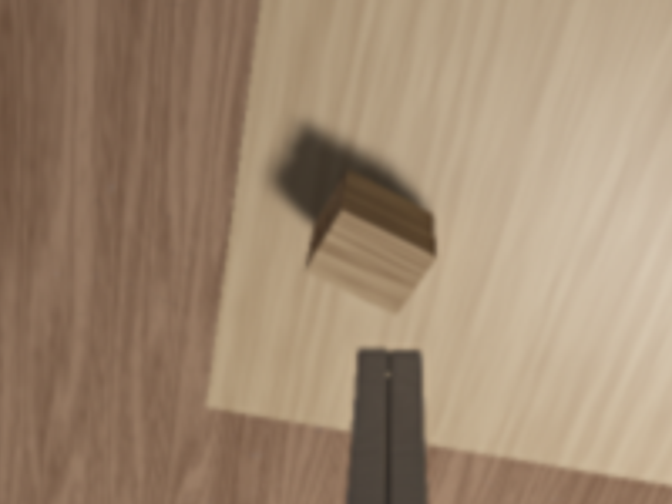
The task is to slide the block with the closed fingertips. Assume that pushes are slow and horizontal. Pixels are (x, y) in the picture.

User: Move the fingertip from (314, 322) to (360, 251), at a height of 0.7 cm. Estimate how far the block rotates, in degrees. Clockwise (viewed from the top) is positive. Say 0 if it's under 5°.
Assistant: 0
